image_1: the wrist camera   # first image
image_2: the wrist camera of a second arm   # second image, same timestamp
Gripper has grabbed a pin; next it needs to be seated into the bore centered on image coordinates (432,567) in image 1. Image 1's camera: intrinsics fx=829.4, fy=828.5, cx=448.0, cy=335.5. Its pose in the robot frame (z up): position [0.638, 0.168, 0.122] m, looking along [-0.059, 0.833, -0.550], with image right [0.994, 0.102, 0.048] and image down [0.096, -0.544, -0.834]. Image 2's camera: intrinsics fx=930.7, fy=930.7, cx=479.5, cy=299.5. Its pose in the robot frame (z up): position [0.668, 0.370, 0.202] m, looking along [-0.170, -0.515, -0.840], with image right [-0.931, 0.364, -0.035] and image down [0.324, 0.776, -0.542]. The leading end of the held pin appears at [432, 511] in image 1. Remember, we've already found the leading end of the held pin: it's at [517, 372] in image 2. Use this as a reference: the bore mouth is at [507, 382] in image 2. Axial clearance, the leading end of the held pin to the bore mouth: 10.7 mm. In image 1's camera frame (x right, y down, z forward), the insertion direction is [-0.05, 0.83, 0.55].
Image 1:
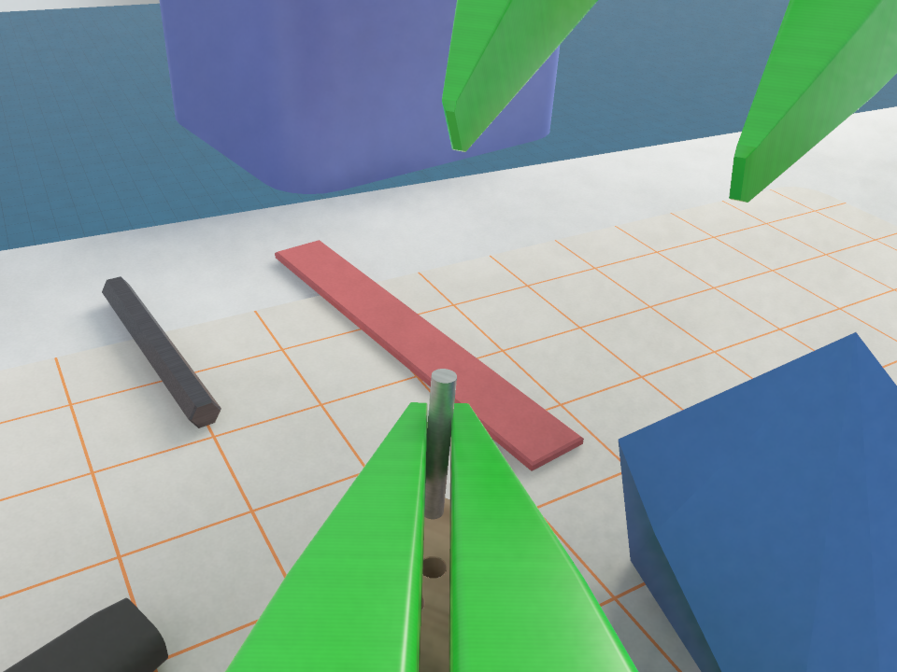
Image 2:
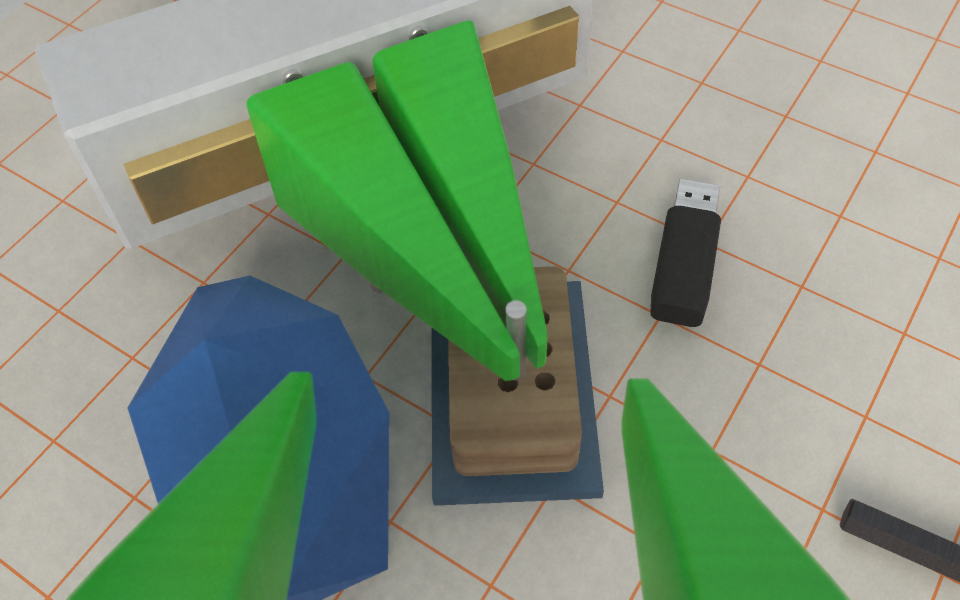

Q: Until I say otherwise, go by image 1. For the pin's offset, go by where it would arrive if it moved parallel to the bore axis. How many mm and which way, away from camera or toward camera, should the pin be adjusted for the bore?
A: 3.6 mm toward the camera.

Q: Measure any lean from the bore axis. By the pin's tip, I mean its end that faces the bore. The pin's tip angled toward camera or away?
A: toward

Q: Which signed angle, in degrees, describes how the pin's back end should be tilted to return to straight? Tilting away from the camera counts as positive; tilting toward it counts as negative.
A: -2°

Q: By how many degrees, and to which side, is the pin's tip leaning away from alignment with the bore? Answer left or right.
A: 2 degrees, left
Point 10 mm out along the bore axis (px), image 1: [435, 528]
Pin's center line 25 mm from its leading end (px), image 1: [442, 398]
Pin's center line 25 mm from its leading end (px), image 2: [516, 320]
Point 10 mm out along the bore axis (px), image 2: [507, 362]
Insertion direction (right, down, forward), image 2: [0.03, 0.54, 0.84]
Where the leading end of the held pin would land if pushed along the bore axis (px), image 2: [517, 393]
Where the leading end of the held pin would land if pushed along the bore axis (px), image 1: [430, 551]
